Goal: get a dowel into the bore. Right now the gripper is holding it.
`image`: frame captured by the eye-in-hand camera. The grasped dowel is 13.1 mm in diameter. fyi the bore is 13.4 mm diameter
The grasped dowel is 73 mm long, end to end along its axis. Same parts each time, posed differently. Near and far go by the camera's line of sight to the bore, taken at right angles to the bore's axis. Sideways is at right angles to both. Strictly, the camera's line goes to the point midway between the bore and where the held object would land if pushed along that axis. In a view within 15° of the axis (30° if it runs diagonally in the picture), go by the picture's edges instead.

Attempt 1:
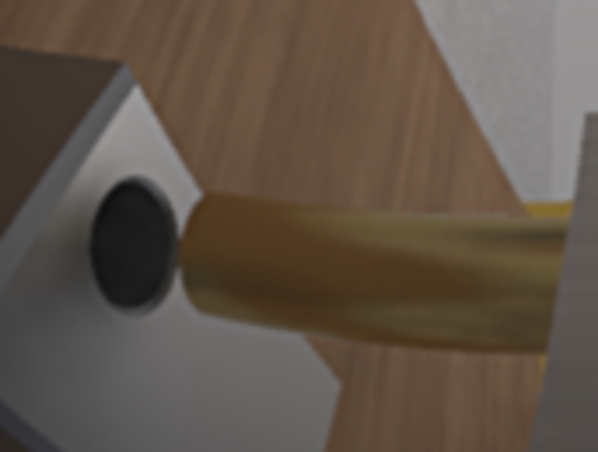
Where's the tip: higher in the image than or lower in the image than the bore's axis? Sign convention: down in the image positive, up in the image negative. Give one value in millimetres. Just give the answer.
-0.8
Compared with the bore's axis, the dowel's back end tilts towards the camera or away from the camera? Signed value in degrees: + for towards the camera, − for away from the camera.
-3

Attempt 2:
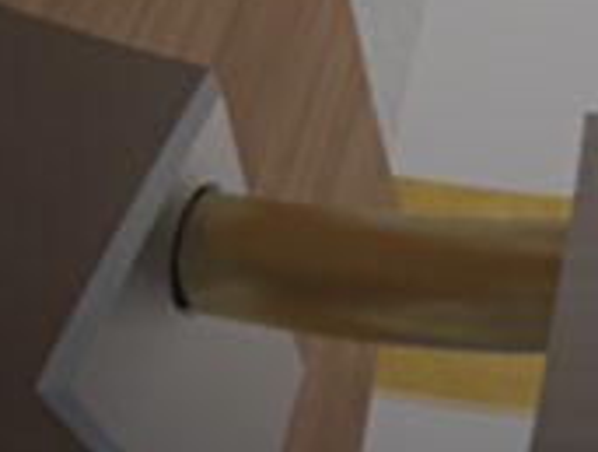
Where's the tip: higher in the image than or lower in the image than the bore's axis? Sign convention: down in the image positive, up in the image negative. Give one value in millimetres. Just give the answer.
-0.1
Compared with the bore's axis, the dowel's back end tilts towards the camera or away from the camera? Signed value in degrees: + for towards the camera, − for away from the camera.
9

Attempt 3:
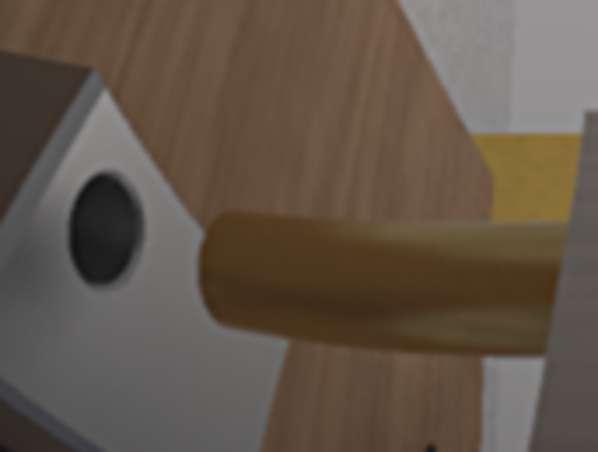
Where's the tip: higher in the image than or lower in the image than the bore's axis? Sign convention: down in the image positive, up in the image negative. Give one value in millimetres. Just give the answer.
1.1
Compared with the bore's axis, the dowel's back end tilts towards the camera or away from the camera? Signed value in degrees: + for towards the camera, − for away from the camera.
6

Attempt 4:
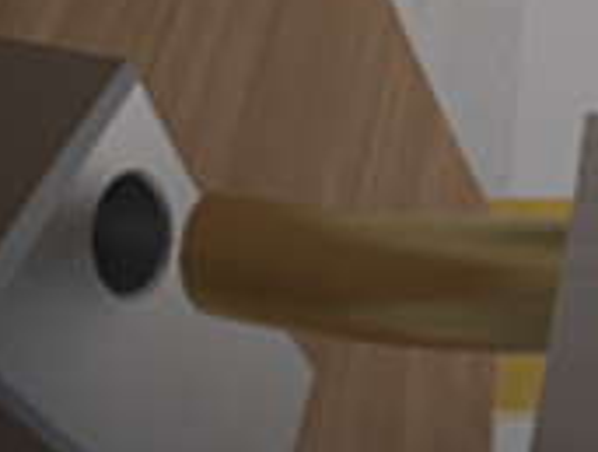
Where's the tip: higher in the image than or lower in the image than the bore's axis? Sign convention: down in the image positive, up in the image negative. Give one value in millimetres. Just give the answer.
0.0
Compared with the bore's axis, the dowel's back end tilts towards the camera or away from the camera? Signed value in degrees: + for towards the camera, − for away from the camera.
0

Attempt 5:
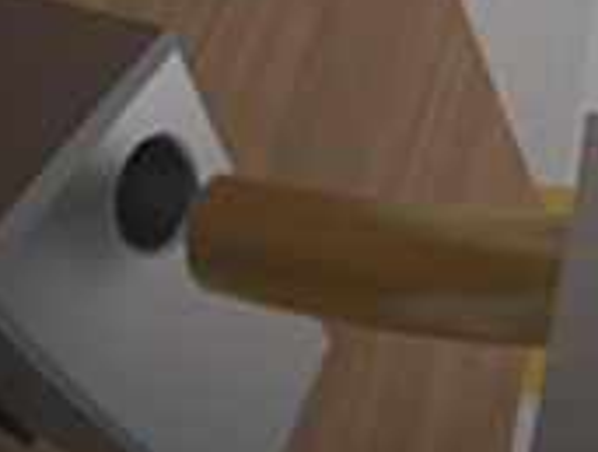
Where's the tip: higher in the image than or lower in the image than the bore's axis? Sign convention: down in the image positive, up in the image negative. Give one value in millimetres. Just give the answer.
1.9
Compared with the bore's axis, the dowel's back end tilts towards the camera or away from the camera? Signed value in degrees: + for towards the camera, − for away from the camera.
0

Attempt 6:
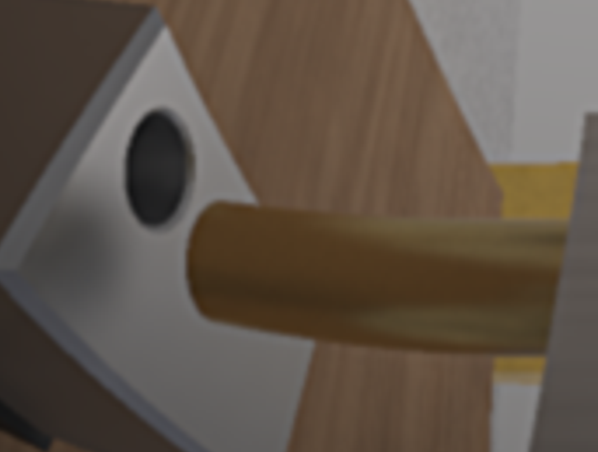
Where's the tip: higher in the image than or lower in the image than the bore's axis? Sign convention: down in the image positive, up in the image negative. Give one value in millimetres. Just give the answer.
8.7
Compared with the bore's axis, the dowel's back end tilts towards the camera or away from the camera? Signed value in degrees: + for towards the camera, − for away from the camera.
2

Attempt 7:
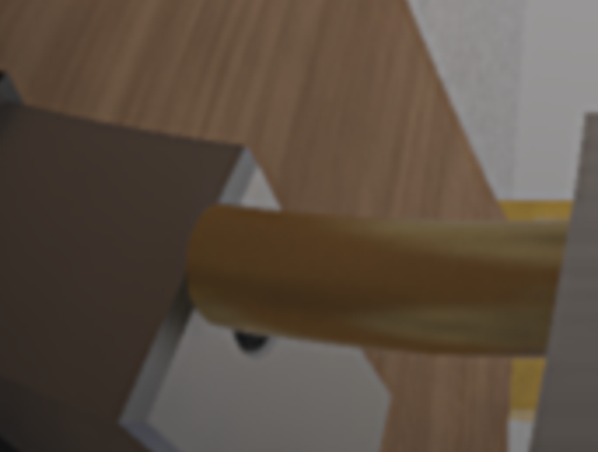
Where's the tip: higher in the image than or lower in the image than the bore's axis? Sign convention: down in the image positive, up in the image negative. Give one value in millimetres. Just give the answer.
-3.2
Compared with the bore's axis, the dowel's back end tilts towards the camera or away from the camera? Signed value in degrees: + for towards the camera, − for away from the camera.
2

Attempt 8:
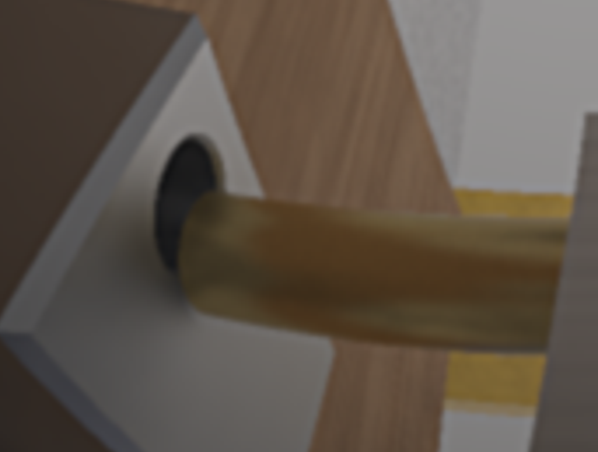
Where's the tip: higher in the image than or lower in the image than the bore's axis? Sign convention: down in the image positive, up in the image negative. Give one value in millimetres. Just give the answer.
4.2
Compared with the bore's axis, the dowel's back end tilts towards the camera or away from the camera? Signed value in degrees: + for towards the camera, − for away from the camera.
4
